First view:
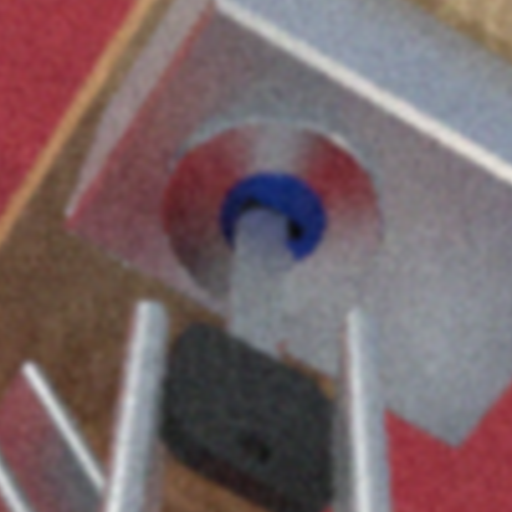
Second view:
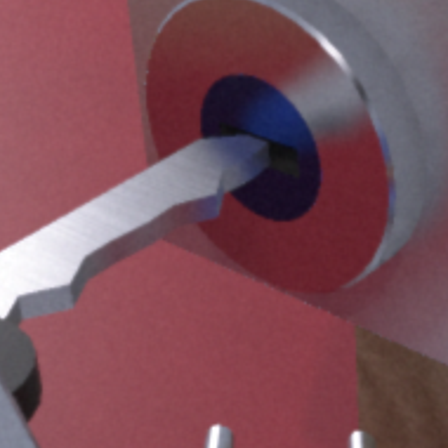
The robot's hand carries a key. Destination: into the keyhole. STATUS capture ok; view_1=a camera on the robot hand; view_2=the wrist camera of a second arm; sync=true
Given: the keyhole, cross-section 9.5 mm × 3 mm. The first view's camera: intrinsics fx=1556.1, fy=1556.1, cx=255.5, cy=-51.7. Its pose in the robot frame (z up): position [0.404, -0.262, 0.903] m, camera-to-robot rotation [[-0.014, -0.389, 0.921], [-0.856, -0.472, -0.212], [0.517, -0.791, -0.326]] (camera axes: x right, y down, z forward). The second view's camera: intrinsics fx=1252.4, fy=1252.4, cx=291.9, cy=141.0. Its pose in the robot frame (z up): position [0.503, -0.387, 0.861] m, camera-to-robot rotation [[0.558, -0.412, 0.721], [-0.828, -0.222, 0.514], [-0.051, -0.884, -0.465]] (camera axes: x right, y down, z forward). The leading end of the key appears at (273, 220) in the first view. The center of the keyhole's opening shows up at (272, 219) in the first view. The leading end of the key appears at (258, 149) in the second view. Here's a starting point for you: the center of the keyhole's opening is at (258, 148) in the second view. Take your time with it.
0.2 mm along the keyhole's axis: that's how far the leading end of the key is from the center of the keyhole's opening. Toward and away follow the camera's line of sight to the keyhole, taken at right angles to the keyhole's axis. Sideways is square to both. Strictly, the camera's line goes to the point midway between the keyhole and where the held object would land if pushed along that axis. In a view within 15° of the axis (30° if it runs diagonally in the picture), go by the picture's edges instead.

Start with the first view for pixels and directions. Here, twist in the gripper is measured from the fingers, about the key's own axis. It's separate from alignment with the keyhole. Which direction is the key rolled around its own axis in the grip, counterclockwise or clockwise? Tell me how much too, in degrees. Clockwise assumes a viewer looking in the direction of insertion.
clockwise, 29°
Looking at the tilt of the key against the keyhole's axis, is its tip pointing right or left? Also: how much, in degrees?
0°
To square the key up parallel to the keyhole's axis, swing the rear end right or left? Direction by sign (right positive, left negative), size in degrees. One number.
0
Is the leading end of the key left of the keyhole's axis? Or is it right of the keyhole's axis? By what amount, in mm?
right, 0.1 mm
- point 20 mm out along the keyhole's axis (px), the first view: (262, 301)
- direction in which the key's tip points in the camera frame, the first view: [0.07, -0.34, 0.94]
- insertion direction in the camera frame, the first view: [0.07, -0.34, 0.94]
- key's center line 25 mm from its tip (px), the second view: (49, 276)
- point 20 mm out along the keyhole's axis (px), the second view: (96, 245)
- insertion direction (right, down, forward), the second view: [0.64, -0.39, 0.66]
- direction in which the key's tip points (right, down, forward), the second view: [0.63, -0.39, 0.67]
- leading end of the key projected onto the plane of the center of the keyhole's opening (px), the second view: (259, 149)
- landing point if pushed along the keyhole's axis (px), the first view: (273, 219)
